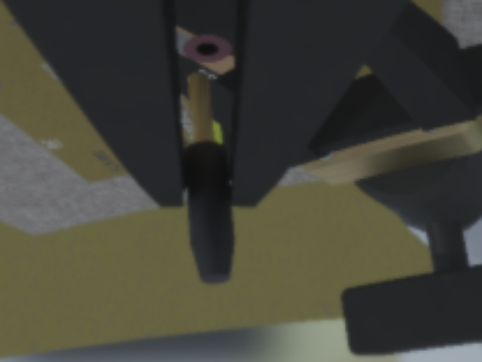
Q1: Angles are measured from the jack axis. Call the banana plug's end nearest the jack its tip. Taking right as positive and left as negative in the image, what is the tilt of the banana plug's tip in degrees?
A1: -4°

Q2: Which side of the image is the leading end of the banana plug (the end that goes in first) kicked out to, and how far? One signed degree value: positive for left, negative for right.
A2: 4°

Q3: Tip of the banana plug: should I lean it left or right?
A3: Right.

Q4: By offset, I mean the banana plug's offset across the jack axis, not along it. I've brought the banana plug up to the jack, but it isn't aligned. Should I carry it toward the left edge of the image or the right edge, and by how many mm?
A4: The right edge, 1.8 mm

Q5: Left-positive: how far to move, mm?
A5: -1.8 mm

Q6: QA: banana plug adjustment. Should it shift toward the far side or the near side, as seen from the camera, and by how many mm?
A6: Far side, 1.3 mm

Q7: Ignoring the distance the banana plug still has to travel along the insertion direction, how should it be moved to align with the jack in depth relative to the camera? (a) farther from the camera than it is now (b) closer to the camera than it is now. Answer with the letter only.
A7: a

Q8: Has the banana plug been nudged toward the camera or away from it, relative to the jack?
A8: Toward it
